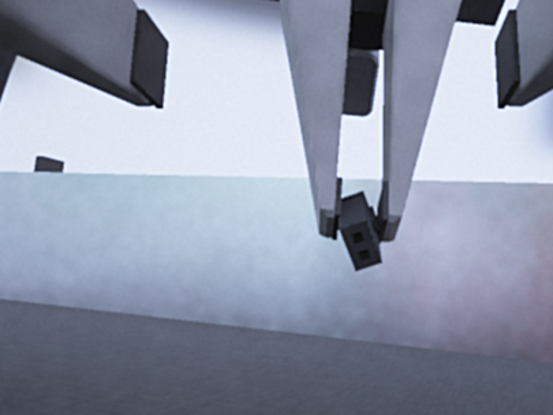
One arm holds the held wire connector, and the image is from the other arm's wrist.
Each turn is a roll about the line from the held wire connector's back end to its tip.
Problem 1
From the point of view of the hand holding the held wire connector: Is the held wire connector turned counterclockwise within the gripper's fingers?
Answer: no

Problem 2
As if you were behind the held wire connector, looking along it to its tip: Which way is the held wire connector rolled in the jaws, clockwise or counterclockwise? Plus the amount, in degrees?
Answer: clockwise, 25°

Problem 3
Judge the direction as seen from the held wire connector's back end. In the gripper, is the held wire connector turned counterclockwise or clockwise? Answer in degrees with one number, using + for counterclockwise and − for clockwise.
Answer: -25
